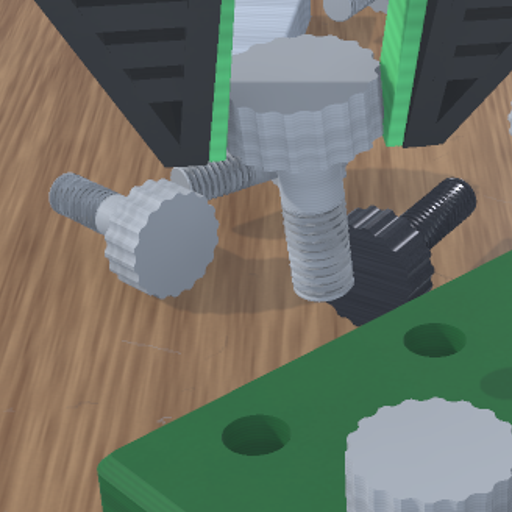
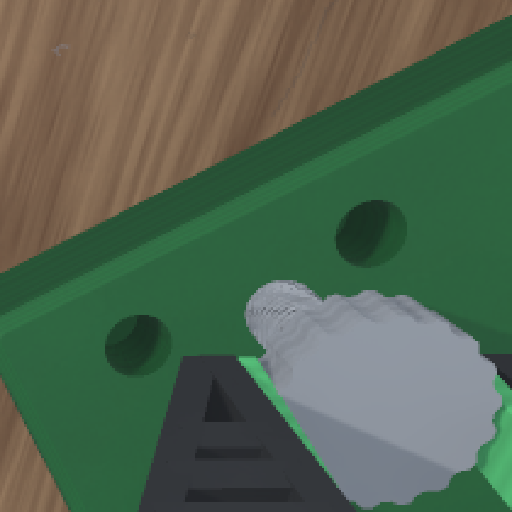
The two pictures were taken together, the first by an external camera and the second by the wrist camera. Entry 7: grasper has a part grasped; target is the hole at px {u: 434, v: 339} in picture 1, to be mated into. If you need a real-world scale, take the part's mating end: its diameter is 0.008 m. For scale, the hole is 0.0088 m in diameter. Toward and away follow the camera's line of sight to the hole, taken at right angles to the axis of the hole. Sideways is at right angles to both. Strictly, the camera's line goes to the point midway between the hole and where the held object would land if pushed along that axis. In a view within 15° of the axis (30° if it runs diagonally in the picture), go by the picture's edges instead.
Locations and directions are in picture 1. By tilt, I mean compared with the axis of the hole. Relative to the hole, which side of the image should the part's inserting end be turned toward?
Left

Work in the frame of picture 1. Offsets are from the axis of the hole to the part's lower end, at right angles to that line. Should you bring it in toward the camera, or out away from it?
Out away from it

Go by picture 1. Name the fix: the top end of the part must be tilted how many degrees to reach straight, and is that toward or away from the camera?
6 degrees away from the camera

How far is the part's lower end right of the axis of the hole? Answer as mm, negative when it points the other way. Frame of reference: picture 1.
-14.5
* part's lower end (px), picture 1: (323, 284)
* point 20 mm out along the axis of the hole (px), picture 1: (435, 211)
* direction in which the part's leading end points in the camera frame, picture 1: [0.08, 0.81, 0.58]
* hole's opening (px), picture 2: (371, 234)
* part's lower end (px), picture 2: (279, 311)
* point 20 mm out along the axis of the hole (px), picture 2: (461, 264)
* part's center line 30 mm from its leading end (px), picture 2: (382, 413)
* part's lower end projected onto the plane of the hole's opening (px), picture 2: (231, 283)
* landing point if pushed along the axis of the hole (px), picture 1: (327, 384)
